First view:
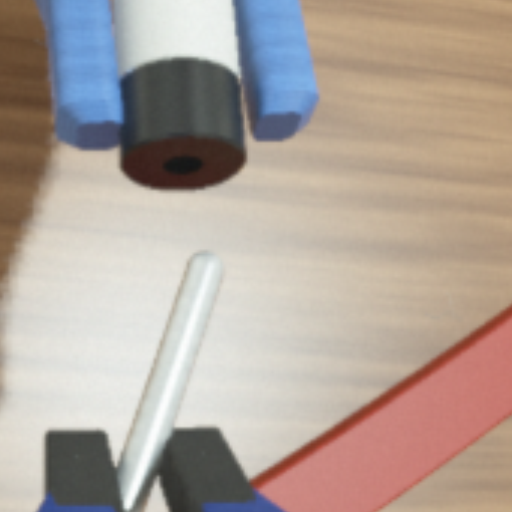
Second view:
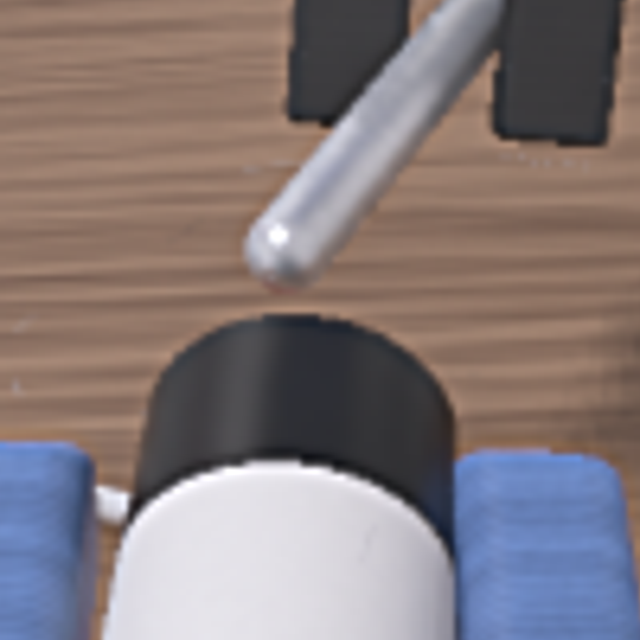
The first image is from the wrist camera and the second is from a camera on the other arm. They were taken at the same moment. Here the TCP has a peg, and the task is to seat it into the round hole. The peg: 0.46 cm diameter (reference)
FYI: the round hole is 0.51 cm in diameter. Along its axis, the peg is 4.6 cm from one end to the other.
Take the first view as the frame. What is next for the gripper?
Tilt the peg's back end 20° to the right, pivoting on its tip. Shift the peg 0.003 m to the left. Then slide it straight in.
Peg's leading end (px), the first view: (210, 253)
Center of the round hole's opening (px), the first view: (183, 165)
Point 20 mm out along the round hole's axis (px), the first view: (192, 320)
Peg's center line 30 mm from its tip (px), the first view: (129, 492)
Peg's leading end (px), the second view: (270, 273)
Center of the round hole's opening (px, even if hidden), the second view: (301, 433)
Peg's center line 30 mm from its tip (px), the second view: (467, 27)
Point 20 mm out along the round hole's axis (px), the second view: (325, 200)
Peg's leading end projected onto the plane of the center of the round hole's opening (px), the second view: (251, 419)
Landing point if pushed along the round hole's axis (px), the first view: (204, 162)
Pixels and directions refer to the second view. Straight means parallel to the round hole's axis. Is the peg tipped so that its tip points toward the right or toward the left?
Its tip points toward the left.
